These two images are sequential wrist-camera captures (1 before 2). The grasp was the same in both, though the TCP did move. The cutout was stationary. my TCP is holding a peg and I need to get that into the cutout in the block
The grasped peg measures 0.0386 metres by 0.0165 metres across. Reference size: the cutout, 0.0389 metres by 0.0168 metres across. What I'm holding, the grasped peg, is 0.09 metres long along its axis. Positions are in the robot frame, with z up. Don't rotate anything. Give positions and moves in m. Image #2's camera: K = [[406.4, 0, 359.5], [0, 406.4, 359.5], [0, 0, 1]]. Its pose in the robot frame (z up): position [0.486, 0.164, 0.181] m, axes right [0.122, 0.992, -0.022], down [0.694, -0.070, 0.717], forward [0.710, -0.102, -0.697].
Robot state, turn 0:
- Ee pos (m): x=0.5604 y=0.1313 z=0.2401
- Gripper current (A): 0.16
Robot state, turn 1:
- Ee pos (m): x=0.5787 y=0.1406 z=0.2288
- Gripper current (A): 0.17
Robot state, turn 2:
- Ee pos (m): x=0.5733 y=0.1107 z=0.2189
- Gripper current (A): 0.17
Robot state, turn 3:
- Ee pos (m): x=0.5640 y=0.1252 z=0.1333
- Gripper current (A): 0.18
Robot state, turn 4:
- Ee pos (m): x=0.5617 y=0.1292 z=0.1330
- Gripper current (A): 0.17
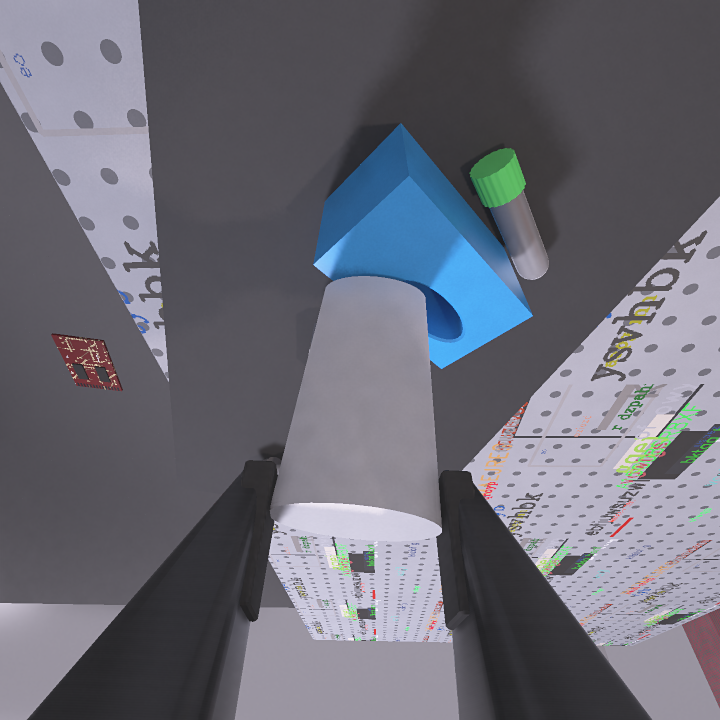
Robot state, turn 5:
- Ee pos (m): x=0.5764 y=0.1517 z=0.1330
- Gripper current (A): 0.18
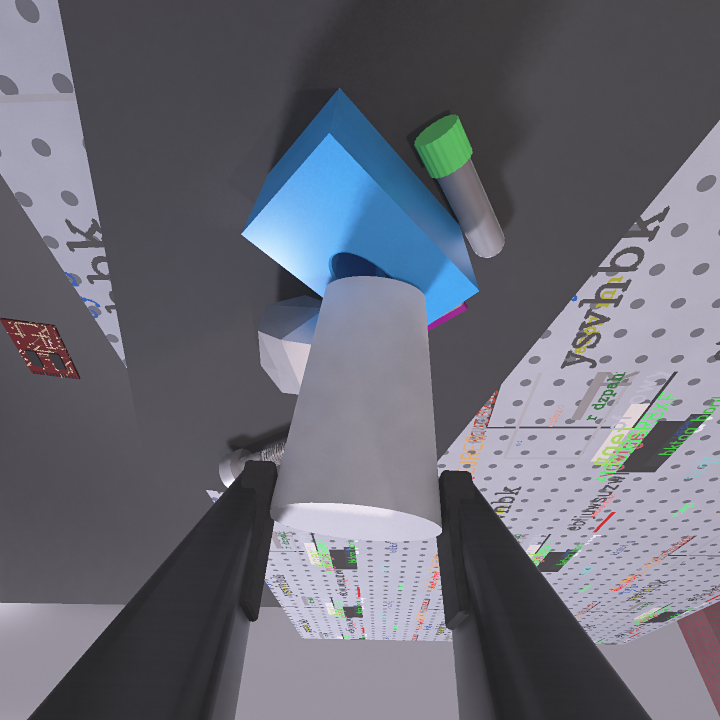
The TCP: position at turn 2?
x=0.5733 y=0.1107 z=0.2189
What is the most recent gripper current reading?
0.18 A
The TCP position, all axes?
x=0.5764 y=0.1517 z=0.1330
